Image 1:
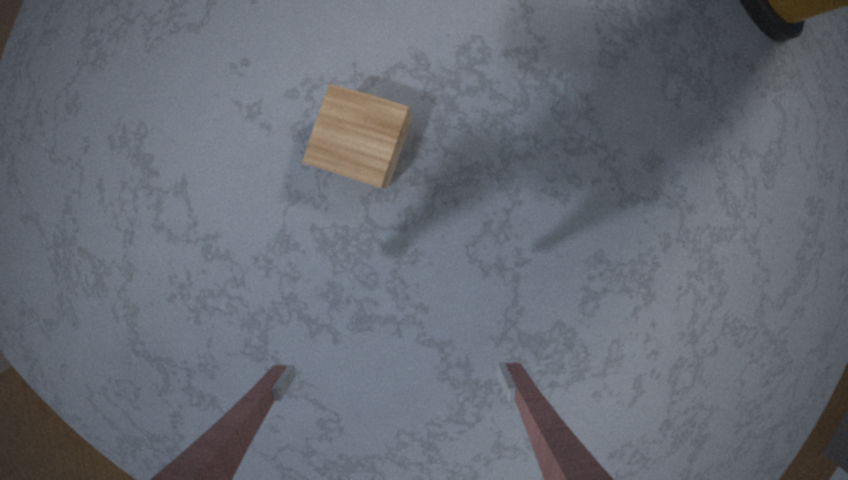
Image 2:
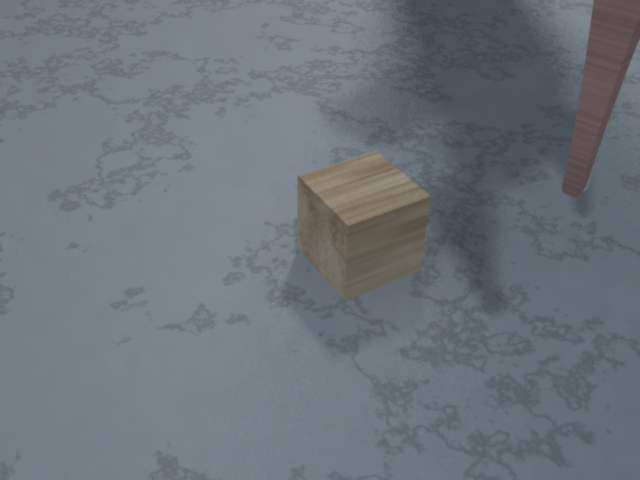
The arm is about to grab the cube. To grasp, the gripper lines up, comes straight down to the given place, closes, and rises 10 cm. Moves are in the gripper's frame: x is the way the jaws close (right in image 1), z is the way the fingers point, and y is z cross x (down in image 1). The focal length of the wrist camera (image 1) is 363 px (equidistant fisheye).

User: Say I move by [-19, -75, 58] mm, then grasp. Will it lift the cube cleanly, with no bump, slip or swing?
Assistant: Yes.
